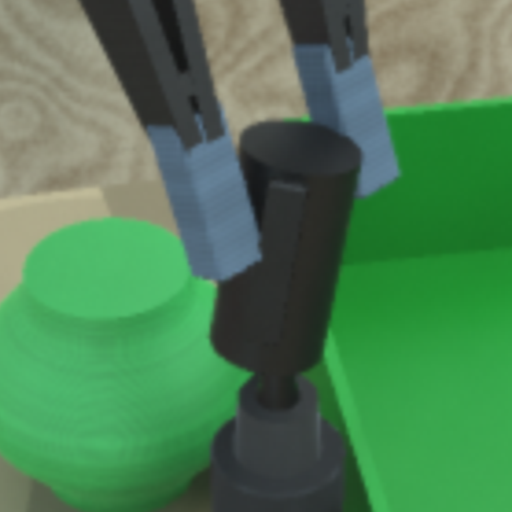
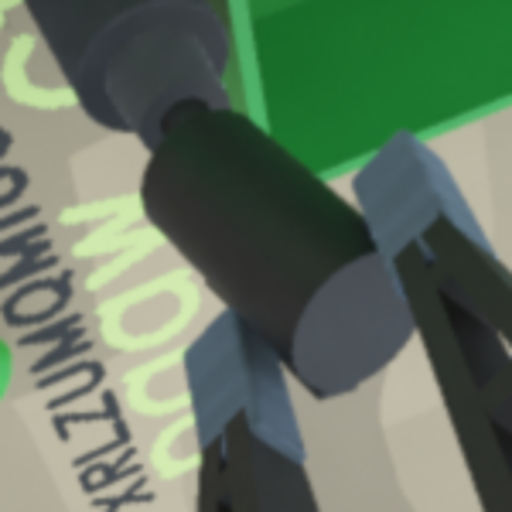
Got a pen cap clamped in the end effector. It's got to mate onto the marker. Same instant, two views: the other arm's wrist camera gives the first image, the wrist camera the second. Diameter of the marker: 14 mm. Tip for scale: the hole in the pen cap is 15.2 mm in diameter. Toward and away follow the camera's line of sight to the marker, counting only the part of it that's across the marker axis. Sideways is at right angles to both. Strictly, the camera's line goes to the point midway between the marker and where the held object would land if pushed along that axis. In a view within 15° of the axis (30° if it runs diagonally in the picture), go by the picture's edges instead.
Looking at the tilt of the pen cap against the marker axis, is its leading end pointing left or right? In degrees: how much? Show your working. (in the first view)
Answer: Leading end at [266, 344]
30 mm back along its center line: [297, 168]
If it were straight, that would be at [266, 179]
The difference has a component of 31.3 px right
At about 7.09 px/mm, that's 31.3 / 7.09 = 4.4 mm
Its rear end leans asin(4.4 / 30) = 8° that way, so its leading end points left
So: left, 8°
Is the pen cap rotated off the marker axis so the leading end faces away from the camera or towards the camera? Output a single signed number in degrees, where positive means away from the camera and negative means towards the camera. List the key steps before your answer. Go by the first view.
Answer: If it were straight, the pen cap would be seen about 50° from end-on
It's seen about 58° from end-on
Its rear end leans 58 - 50 = 8° away from the camera, so its leading end points towards the camera
So: -8
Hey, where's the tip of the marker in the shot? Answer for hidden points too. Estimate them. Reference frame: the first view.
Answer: [278, 360]
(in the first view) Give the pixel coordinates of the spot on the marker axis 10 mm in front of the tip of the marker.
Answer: [278, 309]
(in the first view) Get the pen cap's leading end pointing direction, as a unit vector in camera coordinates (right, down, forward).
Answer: [-0.12, 0.85, 0.52]
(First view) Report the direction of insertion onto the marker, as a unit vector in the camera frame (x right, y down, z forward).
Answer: [0.03, 0.78, 0.62]
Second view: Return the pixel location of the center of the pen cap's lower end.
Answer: [202, 172]
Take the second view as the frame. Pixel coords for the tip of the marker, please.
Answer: [207, 154]
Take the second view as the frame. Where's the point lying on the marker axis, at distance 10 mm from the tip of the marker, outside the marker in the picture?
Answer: [239, 206]
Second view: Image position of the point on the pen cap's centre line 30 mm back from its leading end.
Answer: [343, 304]
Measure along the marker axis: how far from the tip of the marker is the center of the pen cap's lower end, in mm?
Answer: 3.0 mm
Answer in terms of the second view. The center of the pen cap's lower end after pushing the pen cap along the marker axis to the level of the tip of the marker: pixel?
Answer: [193, 157]
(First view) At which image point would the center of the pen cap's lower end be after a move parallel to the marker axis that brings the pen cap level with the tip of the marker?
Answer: [266, 359]
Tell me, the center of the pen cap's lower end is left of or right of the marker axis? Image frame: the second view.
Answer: left
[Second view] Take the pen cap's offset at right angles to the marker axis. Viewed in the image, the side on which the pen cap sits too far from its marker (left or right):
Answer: Left
